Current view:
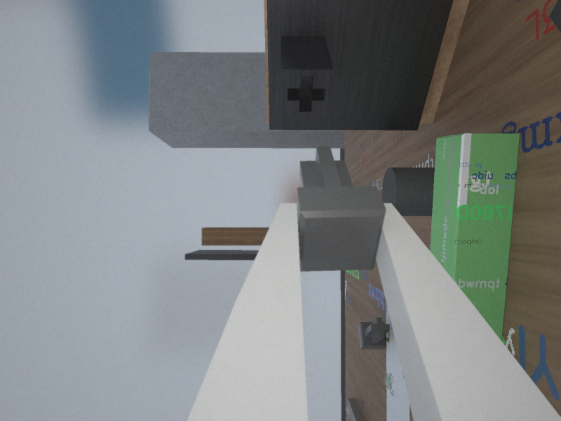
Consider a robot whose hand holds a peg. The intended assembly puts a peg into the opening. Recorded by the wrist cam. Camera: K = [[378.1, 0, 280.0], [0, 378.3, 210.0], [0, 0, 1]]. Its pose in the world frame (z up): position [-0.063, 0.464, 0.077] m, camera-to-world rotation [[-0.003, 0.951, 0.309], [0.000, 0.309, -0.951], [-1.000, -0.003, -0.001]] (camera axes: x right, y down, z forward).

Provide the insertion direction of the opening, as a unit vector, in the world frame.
[-0.40, -0.92, 0.00]

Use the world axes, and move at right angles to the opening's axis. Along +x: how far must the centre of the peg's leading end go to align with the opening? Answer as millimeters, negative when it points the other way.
-3.7

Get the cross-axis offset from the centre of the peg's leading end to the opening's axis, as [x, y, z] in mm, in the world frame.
[-3.7, 1.6, 2.7]

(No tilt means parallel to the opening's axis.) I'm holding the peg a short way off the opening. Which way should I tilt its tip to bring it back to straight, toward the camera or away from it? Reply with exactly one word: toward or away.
toward

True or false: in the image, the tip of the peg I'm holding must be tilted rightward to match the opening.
True

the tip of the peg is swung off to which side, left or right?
left

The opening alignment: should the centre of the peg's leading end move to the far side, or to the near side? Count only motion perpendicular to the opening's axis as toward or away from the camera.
Near side

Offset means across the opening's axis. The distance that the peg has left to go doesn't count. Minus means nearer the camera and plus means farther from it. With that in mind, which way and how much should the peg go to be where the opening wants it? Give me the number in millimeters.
-4.4 mm

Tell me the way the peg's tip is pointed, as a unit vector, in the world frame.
[-0.34, -0.94, 0.03]

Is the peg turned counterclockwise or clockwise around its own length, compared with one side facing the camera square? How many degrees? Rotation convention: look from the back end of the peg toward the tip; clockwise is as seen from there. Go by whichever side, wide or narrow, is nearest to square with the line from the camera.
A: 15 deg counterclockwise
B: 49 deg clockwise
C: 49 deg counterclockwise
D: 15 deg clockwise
D

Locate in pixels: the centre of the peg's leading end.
(321, 166)

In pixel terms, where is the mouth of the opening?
(306, 94)

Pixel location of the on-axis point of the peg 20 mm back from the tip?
(331, 209)

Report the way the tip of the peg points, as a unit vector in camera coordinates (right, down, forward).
[-0.03, -0.61, 0.79]

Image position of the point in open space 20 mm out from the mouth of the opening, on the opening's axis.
(309, 122)

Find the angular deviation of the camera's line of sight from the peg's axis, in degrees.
32 deg

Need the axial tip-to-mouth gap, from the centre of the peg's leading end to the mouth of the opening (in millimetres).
38.1 mm

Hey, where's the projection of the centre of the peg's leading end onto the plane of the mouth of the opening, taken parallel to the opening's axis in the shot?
(313, 105)

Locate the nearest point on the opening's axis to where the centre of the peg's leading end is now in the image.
(313, 154)
